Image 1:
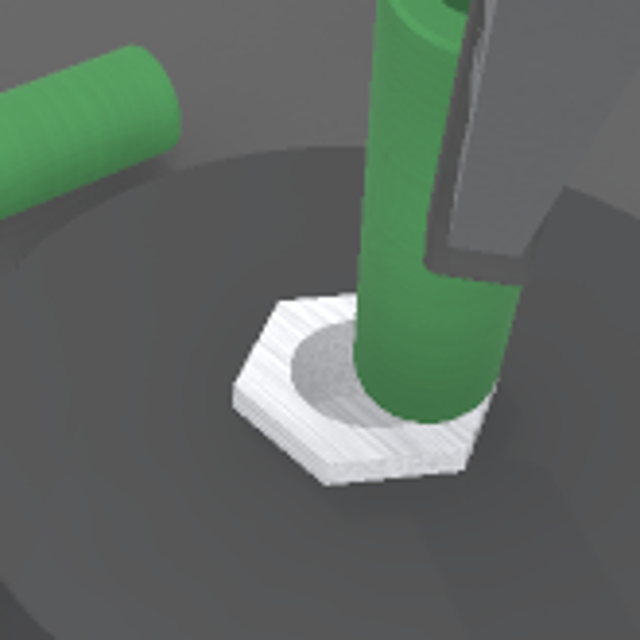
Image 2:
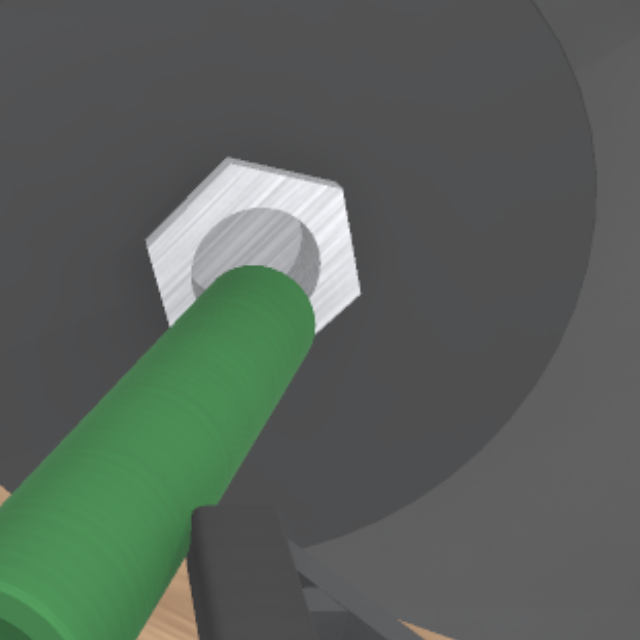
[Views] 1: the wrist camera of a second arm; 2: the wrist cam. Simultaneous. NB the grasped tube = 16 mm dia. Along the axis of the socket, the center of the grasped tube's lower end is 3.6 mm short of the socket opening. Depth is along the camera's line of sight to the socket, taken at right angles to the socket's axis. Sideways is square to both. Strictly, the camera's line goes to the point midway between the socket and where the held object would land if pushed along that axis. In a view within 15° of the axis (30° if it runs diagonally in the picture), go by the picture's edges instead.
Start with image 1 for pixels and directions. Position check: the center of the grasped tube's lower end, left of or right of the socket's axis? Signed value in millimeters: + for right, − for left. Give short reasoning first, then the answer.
Tip at (426, 355), socket at (369, 372)
Gap along the axis ≈ 3.6 mm
Pushed straight in, it lands at (423, 378)
Its miss has a component of 54.2 px right
Scale that way ≈ 9.13 px/mm
Offset = 54.2 / 9.13 = 5.9 mm
Final answer: 5.9

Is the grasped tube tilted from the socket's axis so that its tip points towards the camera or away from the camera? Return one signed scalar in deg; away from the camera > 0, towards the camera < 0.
25

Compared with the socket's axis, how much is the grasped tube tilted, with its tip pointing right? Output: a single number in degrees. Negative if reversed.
0
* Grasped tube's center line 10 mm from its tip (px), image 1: (432, 318)
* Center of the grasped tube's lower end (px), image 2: (255, 322)
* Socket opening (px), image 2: (255, 271)
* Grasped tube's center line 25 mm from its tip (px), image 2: (198, 398)
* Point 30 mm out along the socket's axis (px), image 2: (303, 369)
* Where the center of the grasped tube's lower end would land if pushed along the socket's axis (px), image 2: (251, 312)
